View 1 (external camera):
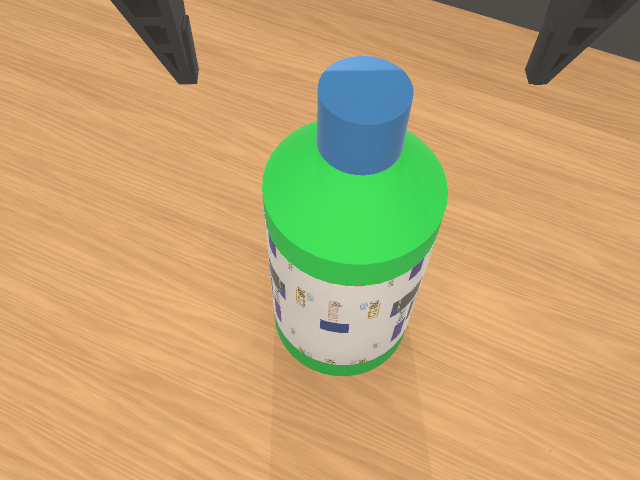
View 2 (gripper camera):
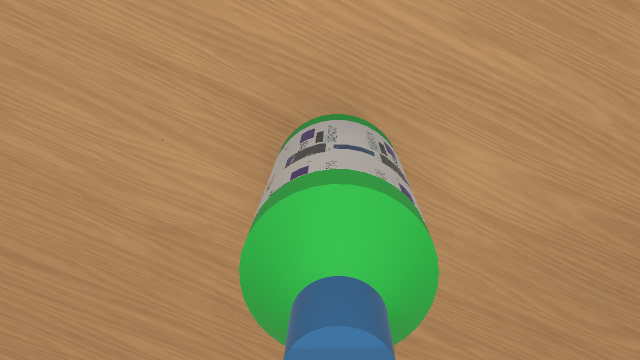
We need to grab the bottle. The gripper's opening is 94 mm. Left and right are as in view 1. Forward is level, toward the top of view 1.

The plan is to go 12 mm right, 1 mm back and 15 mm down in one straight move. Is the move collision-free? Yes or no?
Yes
